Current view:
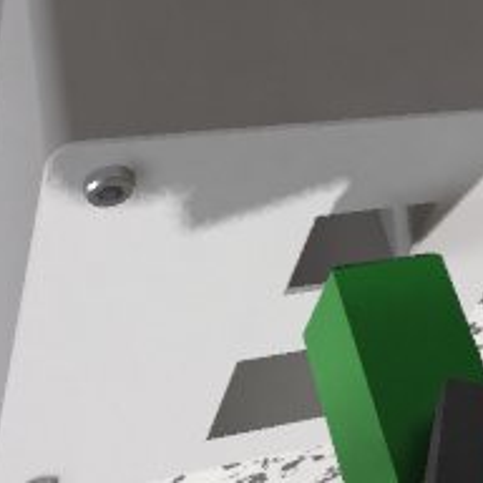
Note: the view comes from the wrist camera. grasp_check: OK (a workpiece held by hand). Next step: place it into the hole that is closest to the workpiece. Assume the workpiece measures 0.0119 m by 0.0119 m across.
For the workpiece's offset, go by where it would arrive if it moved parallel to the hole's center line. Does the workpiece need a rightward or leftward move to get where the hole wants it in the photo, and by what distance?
Rightward, 0.6 mm
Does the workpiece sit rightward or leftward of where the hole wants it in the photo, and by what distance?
Leftward, 0.6 mm
